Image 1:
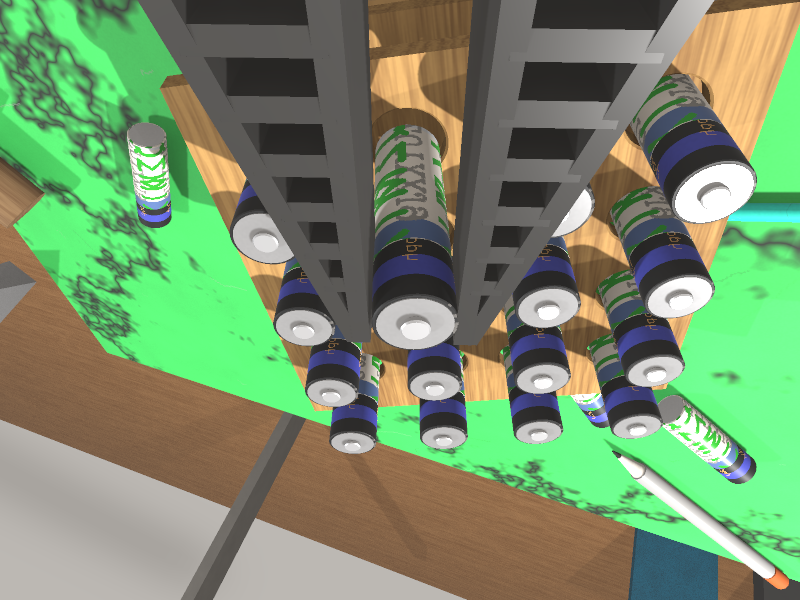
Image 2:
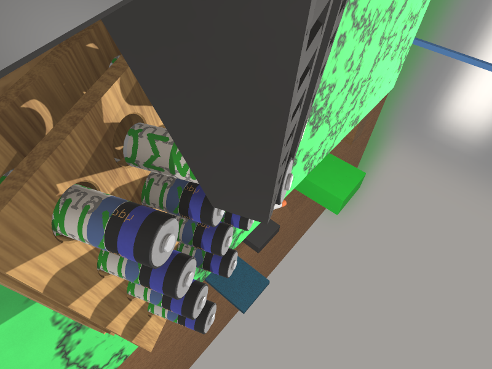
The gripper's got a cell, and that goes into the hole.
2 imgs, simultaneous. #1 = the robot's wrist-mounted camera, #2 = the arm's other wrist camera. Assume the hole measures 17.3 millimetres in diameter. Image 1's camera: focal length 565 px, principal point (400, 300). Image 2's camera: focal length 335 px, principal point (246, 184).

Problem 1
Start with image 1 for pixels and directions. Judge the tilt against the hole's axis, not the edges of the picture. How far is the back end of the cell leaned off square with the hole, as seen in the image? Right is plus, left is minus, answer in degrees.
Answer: 1.8°
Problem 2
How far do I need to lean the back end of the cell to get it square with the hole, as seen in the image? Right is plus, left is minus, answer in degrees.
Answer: -1.8°
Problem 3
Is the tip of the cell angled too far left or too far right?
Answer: Too far left
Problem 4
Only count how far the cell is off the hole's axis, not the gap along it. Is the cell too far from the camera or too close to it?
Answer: Too far from the camera, by 1.2 mm.
